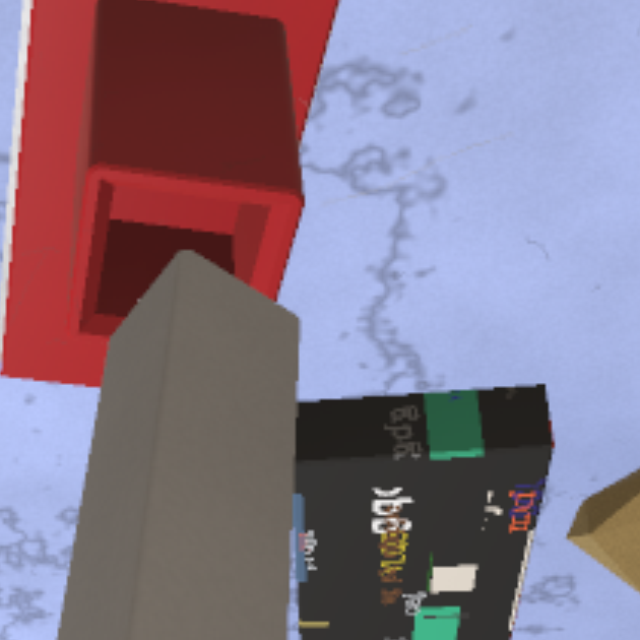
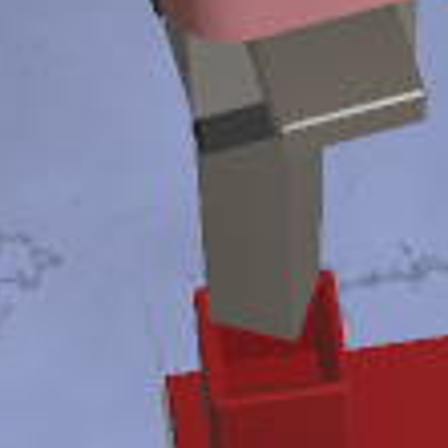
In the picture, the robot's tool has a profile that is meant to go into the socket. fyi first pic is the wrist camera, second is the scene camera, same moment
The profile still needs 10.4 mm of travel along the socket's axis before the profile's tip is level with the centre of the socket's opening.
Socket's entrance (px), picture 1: [179, 271]
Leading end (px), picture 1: [203, 332]
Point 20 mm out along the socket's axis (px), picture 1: [181, 396]
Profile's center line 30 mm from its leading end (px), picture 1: [179, 543]
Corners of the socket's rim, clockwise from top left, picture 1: [114, 194], [271, 215], [238, 340], [94, 323]
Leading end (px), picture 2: [264, 290]
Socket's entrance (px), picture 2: [271, 336]
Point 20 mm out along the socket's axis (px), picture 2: [268, 268]
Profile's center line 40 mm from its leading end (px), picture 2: [260, 162]
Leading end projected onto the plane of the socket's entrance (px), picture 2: [266, 325]
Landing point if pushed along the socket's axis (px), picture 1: [201, 269]
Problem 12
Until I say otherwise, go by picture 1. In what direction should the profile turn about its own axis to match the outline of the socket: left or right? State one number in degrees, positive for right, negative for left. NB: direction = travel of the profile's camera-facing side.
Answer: -24
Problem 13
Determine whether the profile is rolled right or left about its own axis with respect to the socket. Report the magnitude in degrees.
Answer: Right, 24°
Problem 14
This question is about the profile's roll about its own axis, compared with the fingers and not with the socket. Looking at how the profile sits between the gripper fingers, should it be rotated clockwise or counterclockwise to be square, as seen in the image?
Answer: Counterclockwise
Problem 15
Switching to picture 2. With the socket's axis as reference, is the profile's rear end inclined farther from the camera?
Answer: No
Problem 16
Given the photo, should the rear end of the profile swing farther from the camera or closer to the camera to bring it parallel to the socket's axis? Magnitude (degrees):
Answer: Farther, 5°
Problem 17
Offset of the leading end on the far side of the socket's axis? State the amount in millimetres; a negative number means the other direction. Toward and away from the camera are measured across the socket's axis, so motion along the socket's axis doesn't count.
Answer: 2.2
